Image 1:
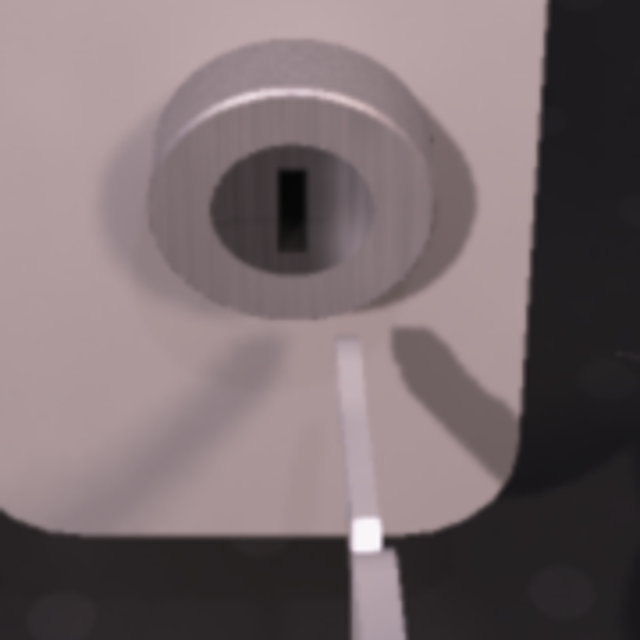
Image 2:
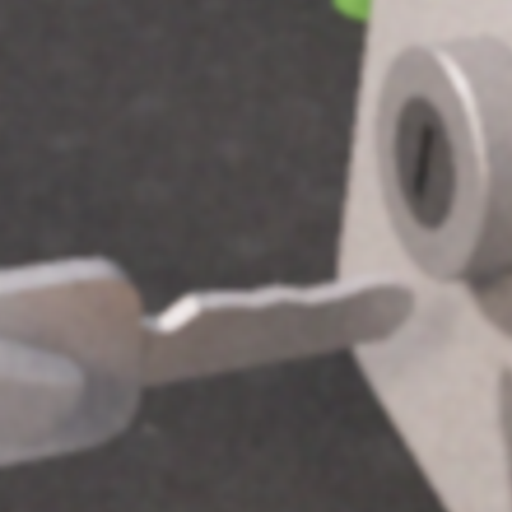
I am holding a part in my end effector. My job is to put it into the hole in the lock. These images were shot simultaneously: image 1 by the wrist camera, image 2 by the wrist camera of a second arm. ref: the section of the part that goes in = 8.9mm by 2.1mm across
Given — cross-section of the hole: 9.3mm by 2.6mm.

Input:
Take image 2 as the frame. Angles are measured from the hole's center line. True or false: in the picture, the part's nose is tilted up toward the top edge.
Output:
True
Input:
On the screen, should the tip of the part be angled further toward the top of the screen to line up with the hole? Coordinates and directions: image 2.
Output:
No
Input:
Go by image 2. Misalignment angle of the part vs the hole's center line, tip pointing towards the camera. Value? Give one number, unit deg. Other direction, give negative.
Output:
-3.1
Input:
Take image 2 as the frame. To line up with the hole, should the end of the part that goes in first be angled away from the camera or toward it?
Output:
toward
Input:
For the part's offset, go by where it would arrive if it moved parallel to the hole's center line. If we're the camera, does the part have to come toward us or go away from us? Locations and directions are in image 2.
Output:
toward us
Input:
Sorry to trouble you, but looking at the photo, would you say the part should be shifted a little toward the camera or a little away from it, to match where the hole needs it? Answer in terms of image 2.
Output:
toward
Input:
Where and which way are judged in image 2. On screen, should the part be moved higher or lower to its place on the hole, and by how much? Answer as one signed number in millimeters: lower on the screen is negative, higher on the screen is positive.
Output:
+14 mm
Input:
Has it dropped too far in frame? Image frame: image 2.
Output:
Yes
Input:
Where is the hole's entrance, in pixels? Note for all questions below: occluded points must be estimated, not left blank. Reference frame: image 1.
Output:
[292, 210]
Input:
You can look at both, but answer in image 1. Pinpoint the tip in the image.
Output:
[346, 347]
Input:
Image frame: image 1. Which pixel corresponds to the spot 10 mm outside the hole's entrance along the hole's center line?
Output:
[289, 283]
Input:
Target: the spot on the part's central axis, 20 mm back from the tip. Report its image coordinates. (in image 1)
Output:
[361, 508]
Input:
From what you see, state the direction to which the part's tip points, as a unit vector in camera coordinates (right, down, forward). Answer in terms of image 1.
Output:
[-0.08, -0.45, 0.89]
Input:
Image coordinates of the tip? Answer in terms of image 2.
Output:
[410, 297]
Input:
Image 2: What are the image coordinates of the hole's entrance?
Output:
[423, 162]
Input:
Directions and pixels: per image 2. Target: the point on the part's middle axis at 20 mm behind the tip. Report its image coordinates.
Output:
[241, 328]
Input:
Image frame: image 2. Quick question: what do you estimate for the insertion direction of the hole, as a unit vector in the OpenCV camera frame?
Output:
[0.97, -0.09, 0.24]
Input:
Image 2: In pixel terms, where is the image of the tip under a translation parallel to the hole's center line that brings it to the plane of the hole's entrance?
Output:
[426, 295]
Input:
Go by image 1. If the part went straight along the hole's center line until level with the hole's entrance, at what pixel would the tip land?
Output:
[346, 333]
